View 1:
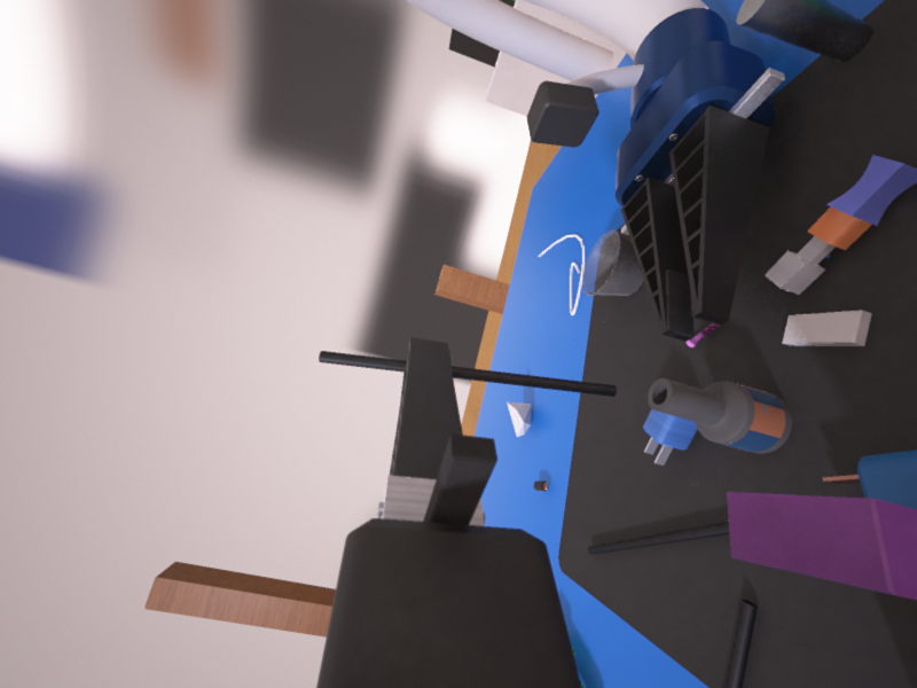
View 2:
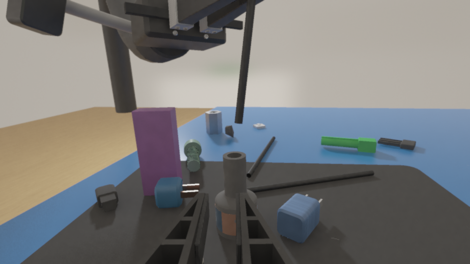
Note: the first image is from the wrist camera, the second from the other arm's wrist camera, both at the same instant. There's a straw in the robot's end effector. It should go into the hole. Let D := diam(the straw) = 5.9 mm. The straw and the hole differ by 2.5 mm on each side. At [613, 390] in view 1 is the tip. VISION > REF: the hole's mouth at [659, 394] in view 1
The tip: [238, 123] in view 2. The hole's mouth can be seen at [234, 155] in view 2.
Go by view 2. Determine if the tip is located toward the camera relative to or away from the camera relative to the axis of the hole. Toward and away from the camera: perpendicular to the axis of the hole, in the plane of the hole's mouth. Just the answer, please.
Away
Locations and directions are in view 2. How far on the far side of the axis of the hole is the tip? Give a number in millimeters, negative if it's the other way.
+3
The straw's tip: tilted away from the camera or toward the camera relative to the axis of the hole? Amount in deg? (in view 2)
Toward, 5.8 degrees
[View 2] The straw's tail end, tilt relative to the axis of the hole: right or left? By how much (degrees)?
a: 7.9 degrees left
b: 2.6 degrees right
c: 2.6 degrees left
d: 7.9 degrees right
d
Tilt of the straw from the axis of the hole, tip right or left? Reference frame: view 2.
Left
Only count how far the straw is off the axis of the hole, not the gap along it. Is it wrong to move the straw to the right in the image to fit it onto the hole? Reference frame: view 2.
Yes
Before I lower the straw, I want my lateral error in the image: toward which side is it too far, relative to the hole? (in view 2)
The right.
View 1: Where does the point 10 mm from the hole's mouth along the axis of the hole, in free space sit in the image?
[642, 389]
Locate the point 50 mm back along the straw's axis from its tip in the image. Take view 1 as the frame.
[518, 379]
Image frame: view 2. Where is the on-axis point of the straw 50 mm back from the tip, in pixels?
[245, 52]
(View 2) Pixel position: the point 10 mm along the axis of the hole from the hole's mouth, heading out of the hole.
[233, 142]
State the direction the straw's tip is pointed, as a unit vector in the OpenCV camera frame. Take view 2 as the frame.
[-0.10, 0.98, 0.17]
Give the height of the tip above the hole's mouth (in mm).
24 mm
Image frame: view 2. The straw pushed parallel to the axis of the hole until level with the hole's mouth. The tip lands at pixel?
[239, 153]
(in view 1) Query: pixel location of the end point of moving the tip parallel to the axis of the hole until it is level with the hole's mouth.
[654, 402]
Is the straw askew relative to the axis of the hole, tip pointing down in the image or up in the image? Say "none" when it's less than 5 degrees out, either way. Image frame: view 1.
Up
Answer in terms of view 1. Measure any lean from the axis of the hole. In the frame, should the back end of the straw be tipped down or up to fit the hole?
up
